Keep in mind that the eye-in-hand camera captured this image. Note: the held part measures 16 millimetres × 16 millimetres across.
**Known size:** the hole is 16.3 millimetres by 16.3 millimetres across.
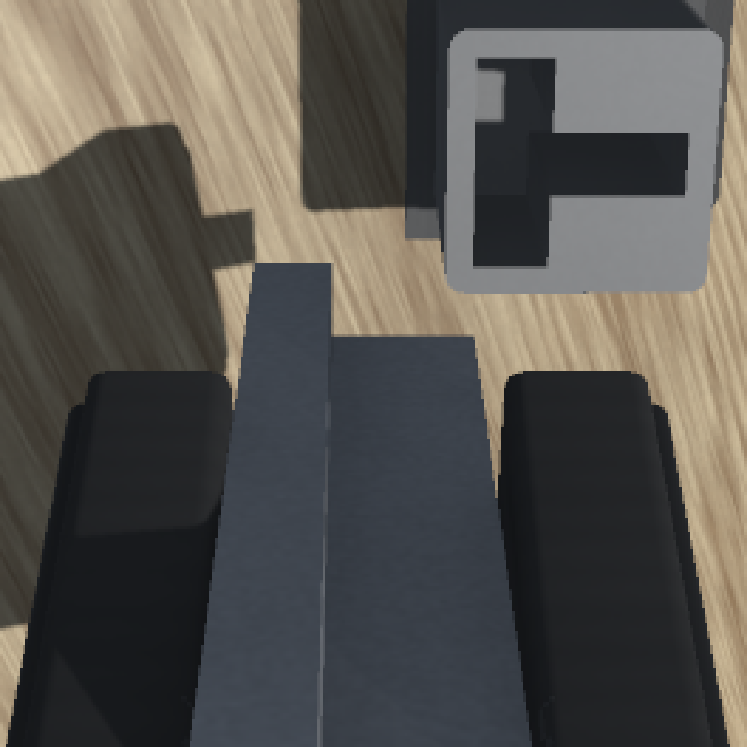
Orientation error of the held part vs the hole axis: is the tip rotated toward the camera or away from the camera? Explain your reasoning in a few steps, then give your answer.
If it were straight, the held part would be seen about 20° from end-on
It's seen about 24° from end-on
Its back end leans 24 - 20 = 4° away from the camera, so its tip points toward the camera
Final answer: Toward
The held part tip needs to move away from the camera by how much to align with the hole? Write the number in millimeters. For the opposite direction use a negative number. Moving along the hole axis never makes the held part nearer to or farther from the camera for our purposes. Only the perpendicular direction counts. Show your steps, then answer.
Tip at (365, 365), hole at (580, 165)
Gap along the axis ≈ 11.4 mm
Pushed straight in, it lands at (365, 316)
Its miss has a component of 108.6 px away from the camera
Scale that way ≈ 12.37 px/mm
Offset = 108.6 / 12.37 = 8.8 mm
Final answer: -8.8
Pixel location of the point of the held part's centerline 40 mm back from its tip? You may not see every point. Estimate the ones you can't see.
(368, 655)
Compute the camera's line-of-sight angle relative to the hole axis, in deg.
15°
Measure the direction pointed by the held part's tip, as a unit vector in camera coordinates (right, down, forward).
[-0.01, -0.46, 0.89]
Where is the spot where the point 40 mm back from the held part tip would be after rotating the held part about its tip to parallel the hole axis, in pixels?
(365, 613)
